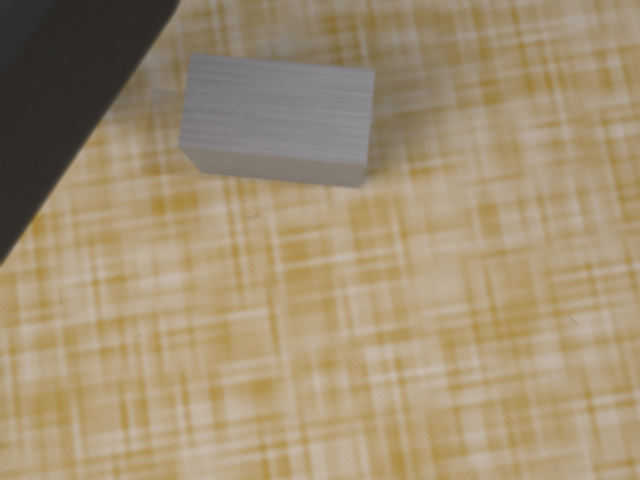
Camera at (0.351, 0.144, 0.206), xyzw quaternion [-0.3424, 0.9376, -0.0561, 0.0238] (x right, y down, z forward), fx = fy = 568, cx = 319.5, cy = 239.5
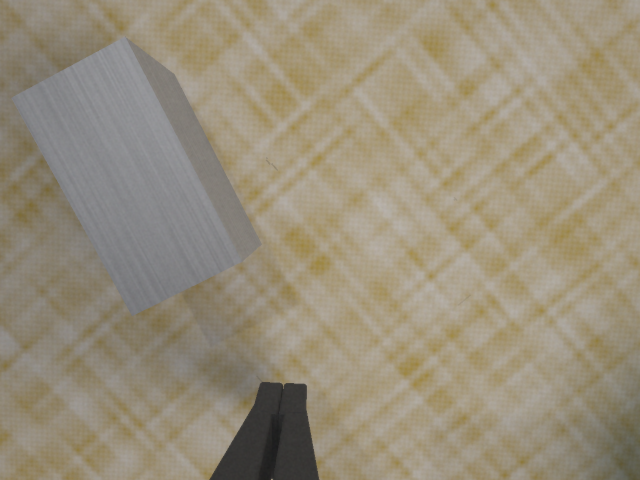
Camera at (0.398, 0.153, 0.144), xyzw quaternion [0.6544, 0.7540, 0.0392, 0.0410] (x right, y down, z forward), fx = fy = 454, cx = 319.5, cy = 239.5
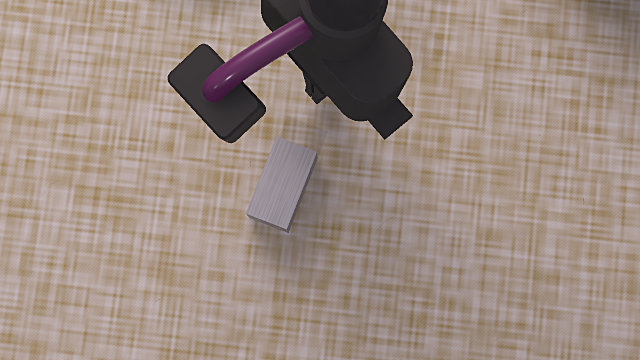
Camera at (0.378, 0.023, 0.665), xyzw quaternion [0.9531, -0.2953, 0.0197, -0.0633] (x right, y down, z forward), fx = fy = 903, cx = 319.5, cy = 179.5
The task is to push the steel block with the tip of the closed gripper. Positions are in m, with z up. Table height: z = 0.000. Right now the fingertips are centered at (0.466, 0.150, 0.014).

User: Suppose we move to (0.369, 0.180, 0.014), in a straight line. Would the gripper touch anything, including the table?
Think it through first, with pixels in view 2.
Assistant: Path of the gripper's tip: (282, 413) to (437, 100)
Height above the table: 0.014 m to 0.014 m
Nothing is in the way.
Answer: No.

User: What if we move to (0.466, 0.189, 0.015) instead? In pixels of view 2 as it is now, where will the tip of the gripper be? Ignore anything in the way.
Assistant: (412, 433)

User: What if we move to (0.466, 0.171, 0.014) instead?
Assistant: (354, 421)
